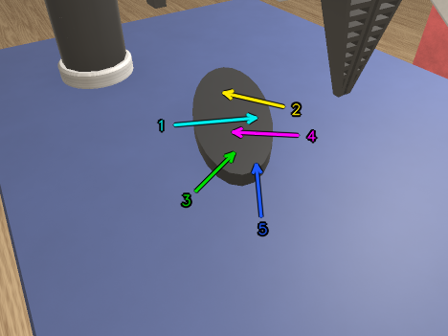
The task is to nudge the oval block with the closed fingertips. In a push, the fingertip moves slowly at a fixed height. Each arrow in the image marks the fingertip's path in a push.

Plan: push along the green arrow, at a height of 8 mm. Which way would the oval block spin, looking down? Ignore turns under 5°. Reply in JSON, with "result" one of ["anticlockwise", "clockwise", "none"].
{"result": "anticlockwise"}
